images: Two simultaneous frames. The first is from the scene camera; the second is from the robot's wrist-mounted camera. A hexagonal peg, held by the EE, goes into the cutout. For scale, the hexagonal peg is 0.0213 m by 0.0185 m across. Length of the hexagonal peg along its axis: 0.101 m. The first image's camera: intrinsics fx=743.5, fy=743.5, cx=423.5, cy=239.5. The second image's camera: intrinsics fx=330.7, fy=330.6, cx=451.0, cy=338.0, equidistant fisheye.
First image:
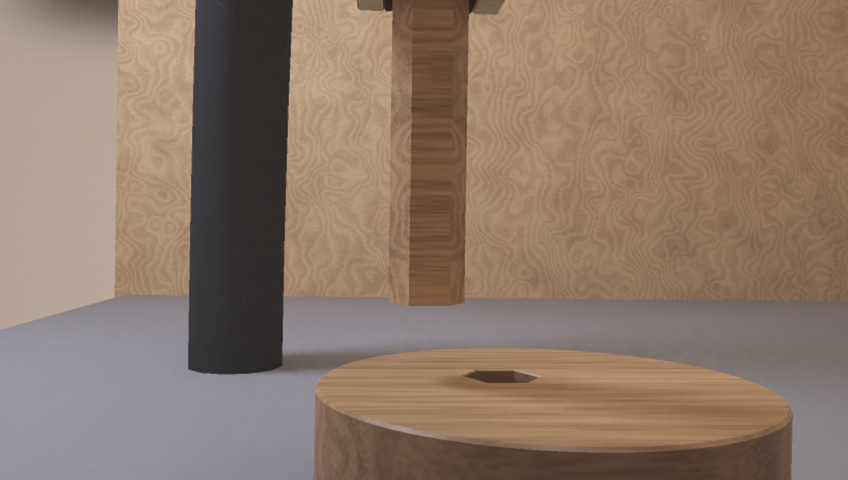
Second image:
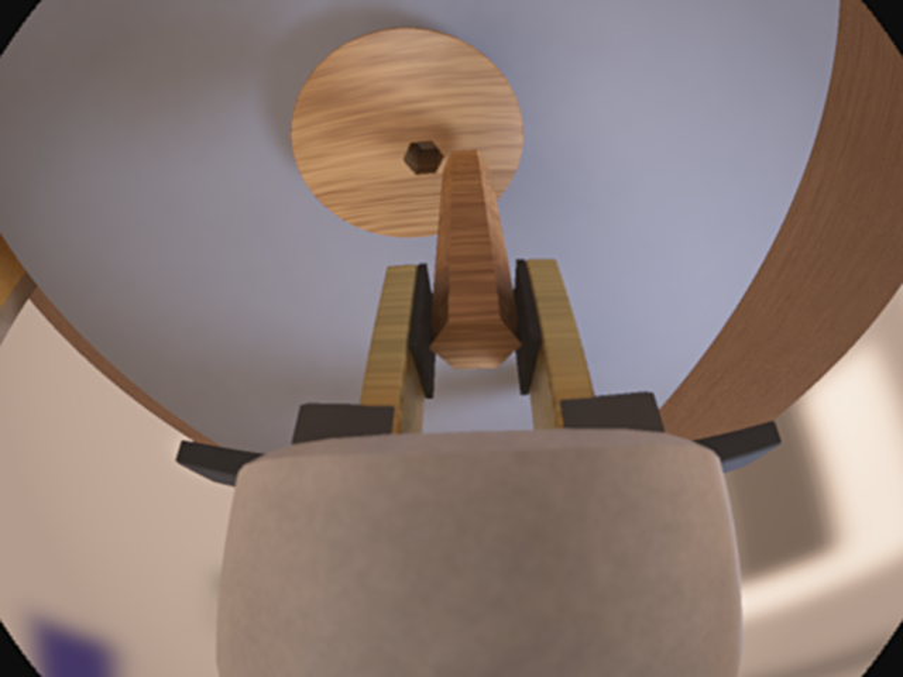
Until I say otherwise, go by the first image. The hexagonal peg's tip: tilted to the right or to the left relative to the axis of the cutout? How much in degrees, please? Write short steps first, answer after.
Tip at [426, 302]
50 mm back along its center line: [429, 123]
If it were straight, that would be at [429, 123]
The difference has a component of 0.4 px to the left
At about 3.58 px/mm, that's 0.4 / 3.58 = 0.1 mm
Its rear end leans asin(0.1 / 50) = 0° that way
So: 0°
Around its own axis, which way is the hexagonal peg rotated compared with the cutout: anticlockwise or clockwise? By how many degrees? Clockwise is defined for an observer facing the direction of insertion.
0°
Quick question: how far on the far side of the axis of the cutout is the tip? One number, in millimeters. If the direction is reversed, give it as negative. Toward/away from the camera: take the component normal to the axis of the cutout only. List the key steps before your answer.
The first image: tip at [426, 302], cutout at [501, 375]
The second image: tip at [466, 168], cutout at [423, 158]
Let g be the gap along the axis, d the offset away from the first image's camera, and s the offset to the right in the first image
s ≈ -21.4 mm
In the first image it looks 19.4 mm out along the axis: 0.98 g + 0.19 d + 0.01 s = 19.4
In the second image it looks 0.0 mm out along the axis: 0.37 g + 0.91 d + 0.21 s = 0.0
Solving: g = 20.7 mm, d = -3.5 mm
So: -3.5
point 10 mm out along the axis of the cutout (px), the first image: [501, 340]
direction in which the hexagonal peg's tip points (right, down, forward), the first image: [-0.01, 1.00, 0.01]
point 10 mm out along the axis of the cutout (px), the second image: [421, 165]
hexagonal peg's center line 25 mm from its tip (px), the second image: [467, 191]
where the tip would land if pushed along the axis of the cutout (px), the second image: [465, 153]
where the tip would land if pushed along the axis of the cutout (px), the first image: [425, 376]
